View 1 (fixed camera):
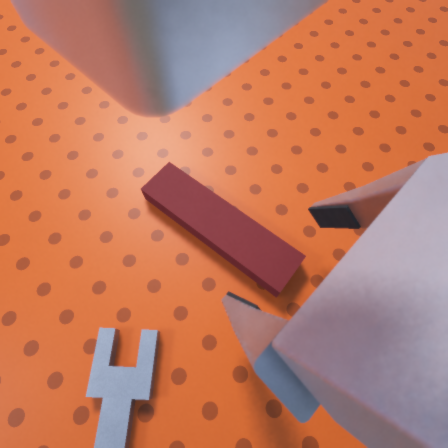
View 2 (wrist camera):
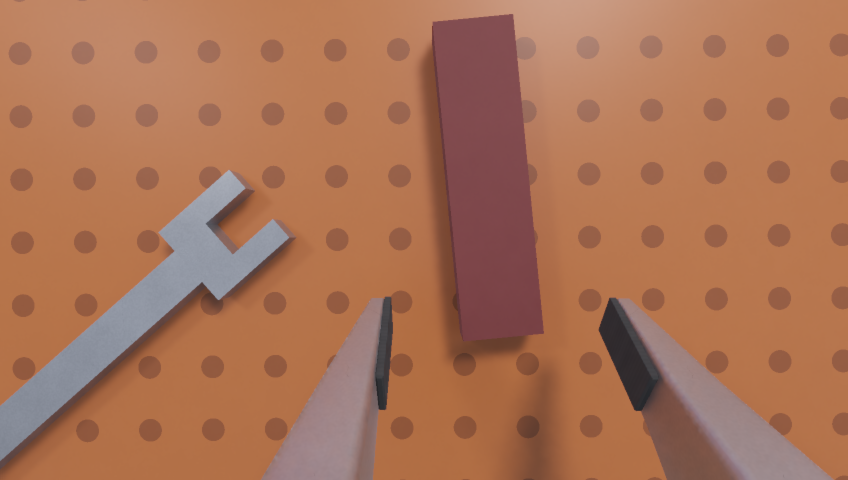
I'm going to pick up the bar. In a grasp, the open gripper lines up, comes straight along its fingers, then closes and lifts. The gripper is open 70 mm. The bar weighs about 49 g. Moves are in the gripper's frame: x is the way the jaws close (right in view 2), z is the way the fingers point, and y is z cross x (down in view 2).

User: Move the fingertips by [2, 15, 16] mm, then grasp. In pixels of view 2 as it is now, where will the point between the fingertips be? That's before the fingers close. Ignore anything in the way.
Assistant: [492, 311]

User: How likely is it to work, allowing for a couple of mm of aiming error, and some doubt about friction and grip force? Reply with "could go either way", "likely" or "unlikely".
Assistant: likely

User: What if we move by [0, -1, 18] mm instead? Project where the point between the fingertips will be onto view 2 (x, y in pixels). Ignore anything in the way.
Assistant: [491, 276]
